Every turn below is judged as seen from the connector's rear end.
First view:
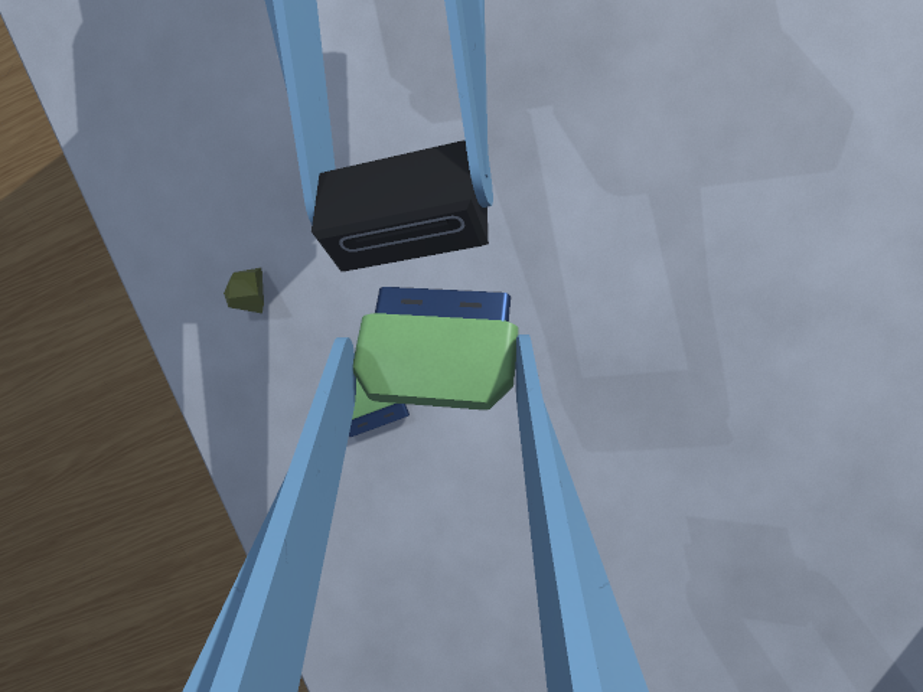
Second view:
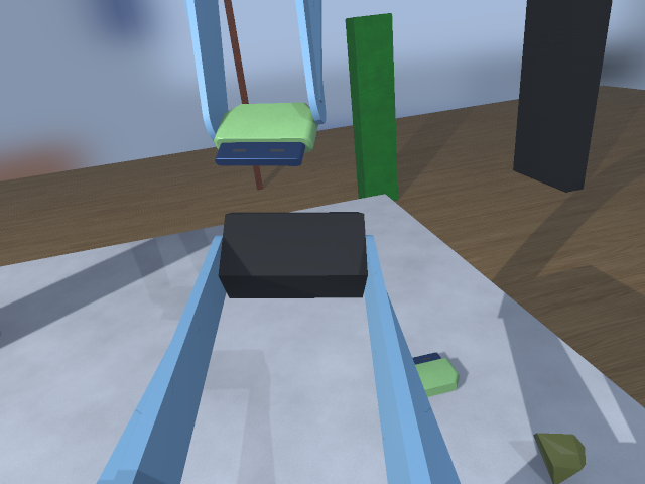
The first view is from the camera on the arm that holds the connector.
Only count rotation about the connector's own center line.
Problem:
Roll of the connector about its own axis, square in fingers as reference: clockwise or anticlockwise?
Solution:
Anticlockwise
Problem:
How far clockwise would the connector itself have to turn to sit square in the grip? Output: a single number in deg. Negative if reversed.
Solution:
6
